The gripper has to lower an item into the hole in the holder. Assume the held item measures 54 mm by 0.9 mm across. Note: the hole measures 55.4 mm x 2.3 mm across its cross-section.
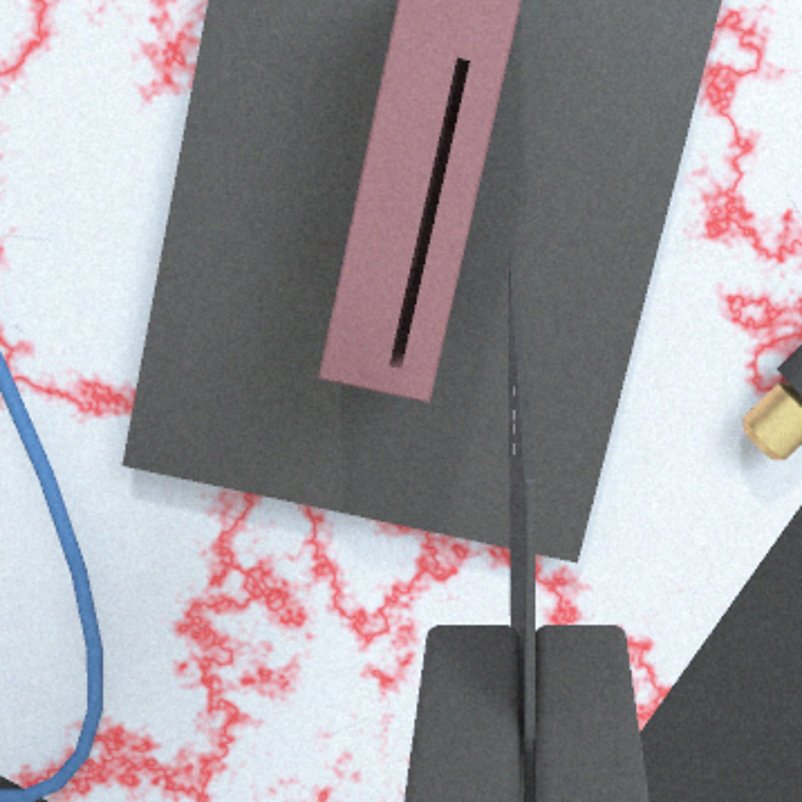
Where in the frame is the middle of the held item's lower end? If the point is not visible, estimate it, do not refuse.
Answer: (512, 425)

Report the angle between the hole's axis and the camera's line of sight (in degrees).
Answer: 9 degrees

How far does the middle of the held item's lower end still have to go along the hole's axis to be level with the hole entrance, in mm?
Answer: Hard to tell from nearly end-on: roughly 22 to 47 mm. A look from the side would help.

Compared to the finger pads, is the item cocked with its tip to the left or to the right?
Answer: Left

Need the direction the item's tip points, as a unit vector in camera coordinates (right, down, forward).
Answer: [-0.03, -0.24, 0.97]

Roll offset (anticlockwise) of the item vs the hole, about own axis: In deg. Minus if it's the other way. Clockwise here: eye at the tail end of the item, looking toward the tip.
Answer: 13

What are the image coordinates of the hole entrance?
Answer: (428, 216)

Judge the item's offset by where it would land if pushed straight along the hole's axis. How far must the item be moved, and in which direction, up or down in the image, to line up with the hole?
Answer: 24.6 mm up

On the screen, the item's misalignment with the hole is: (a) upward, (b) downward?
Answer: (b) downward

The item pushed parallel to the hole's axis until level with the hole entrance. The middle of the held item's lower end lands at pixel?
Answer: (510, 353)
